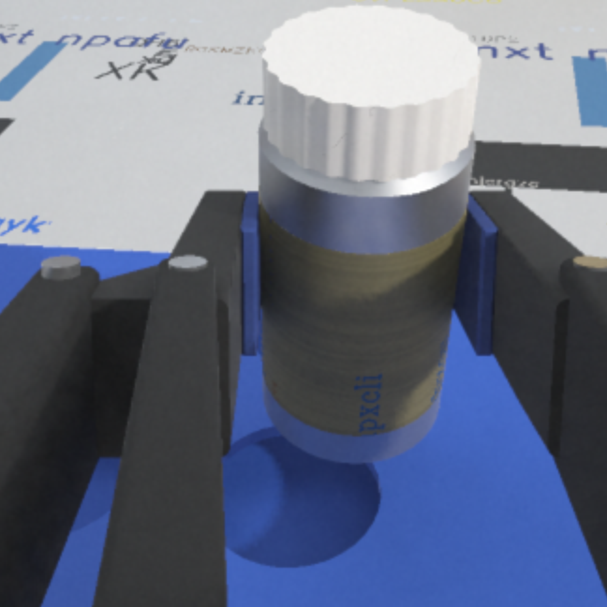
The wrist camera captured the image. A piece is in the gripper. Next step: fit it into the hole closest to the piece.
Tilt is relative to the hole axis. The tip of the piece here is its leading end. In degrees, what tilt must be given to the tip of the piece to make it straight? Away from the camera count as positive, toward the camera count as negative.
-5°
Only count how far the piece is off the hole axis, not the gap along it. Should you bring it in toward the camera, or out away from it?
In toward the camera
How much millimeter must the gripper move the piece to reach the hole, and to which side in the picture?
12.3 mm to the left
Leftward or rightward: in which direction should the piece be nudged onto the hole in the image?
Leftward
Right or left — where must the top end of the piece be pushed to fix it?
It must be pushed to the left.
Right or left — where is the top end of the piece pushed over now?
It is pushed over to the right.
